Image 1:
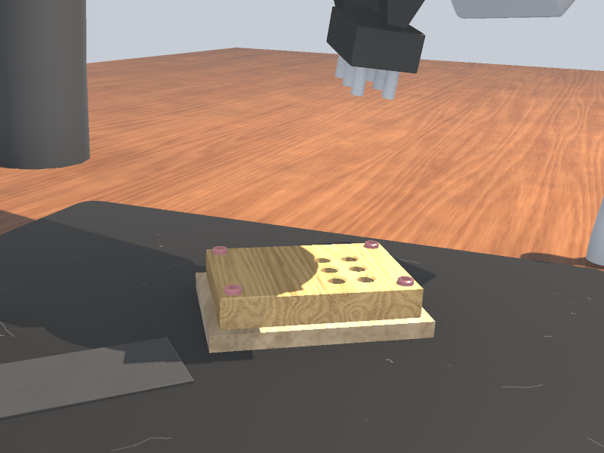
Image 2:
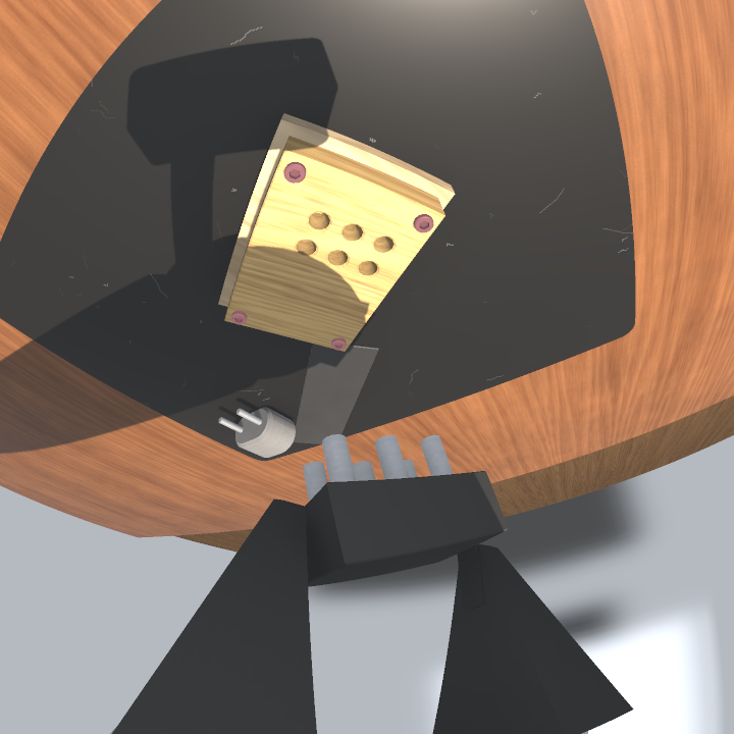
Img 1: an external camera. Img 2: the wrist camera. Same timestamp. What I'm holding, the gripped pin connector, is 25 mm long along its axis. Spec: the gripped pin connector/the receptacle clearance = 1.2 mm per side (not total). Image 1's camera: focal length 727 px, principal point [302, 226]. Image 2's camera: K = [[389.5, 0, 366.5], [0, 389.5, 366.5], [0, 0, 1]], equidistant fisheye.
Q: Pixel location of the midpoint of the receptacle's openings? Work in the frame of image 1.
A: [342, 268]
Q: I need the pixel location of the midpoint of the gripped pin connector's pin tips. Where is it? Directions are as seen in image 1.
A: [363, 86]
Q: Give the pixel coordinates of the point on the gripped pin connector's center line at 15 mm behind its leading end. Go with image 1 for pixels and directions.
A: [371, 47]
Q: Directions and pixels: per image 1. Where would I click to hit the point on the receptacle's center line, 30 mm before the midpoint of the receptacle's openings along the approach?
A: [346, 199]
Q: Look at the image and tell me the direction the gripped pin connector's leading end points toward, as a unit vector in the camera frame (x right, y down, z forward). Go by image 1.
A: [-0.16, 0.89, 0.42]
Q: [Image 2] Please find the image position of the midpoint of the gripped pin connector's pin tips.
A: [372, 453]
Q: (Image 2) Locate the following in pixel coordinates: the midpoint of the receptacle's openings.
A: [344, 246]
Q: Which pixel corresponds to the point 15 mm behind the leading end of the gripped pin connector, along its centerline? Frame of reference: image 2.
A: [390, 516]
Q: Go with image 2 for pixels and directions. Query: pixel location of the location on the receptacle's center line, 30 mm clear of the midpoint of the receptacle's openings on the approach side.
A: [346, 308]
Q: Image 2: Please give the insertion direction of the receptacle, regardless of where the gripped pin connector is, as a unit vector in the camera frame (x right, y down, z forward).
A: [-0.06, -0.81, 0.58]
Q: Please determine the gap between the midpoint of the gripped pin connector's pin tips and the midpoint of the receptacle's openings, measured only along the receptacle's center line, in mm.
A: 75.5
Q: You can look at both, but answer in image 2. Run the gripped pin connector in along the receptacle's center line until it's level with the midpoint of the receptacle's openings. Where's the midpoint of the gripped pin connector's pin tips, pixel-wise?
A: [358, 243]
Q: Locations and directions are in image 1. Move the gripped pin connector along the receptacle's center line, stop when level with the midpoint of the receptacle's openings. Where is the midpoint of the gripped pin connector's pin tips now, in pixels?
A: [352, 271]
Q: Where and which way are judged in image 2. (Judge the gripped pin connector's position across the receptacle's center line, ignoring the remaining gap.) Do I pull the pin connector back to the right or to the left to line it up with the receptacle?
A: left
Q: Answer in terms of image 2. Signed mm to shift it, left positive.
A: 4.7 mm
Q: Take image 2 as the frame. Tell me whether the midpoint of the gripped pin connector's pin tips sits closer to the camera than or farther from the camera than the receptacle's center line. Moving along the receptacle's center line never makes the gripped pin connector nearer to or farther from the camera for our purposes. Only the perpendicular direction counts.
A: Closer
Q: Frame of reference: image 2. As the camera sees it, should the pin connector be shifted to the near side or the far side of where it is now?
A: the far side
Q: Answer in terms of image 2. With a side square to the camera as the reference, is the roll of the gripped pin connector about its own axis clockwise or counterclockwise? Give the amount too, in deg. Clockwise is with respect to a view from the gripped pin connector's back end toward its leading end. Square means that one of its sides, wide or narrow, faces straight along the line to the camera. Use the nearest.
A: 34 degrees clockwise
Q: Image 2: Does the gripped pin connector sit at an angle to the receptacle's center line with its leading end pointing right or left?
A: Left
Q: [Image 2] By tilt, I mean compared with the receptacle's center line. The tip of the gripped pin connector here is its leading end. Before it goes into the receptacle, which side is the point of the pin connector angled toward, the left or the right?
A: It's angled toward the left.
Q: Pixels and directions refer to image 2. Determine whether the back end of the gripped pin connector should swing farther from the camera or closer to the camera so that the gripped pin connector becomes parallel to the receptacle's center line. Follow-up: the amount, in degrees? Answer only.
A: 1 degree farther
